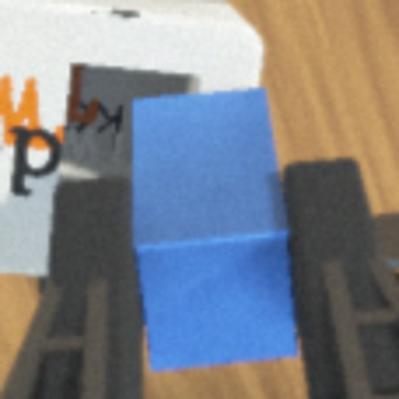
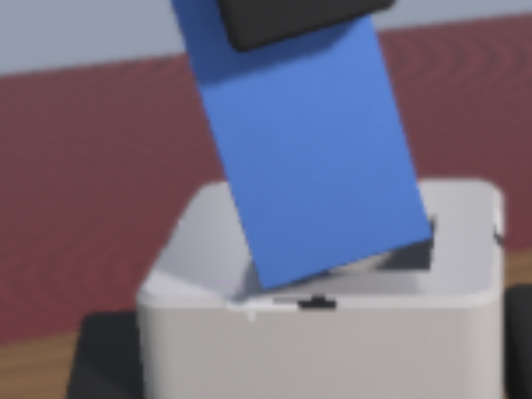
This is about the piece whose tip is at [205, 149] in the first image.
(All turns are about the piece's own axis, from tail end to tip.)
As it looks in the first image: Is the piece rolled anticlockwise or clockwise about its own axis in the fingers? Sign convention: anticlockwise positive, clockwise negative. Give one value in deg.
1

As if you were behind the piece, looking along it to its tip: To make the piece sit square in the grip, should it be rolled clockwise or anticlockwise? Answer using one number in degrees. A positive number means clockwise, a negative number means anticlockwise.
1
